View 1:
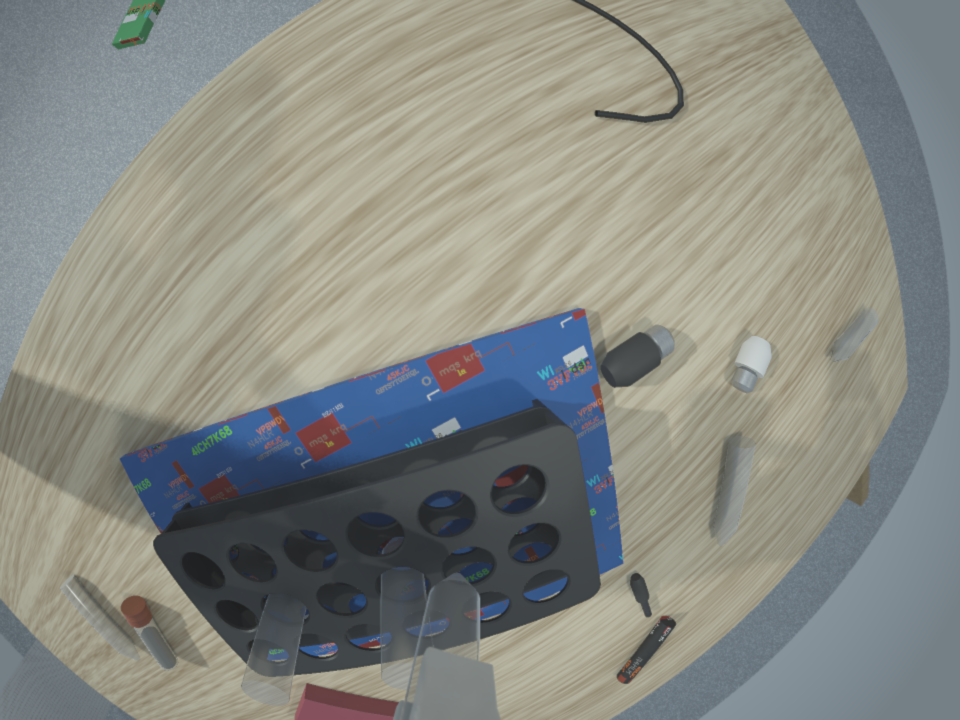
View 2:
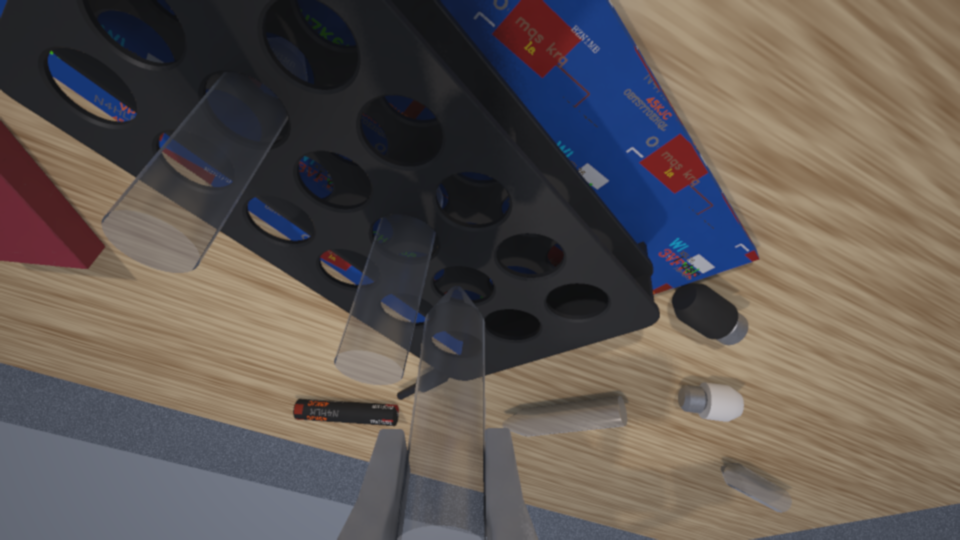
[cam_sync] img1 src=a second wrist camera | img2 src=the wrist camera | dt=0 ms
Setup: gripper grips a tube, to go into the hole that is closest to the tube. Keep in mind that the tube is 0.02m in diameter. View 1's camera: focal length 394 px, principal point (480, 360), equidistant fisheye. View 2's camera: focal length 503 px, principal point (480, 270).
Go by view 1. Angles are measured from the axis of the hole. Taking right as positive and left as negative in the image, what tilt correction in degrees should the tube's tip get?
-9°

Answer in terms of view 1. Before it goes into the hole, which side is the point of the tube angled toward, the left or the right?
It's angled toward the right.

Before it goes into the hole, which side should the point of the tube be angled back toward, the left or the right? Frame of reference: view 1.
It should be angled back toward the left.

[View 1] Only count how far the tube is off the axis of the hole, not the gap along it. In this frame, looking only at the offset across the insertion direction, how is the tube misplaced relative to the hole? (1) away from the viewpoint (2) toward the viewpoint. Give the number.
2

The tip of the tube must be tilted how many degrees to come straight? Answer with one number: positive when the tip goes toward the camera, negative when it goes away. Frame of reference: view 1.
+13°

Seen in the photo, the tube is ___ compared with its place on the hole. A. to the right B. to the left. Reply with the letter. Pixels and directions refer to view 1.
B

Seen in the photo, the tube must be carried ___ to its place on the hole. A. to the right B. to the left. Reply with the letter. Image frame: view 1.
A

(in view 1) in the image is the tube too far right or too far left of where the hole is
too far left
